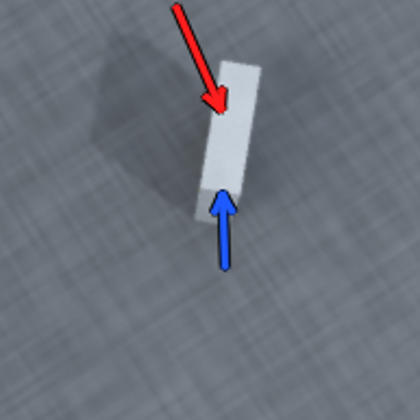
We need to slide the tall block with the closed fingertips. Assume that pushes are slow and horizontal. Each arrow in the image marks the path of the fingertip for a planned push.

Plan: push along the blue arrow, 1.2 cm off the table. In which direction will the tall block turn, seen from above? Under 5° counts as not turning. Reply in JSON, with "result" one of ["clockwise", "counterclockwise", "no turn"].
{"result": "no turn"}
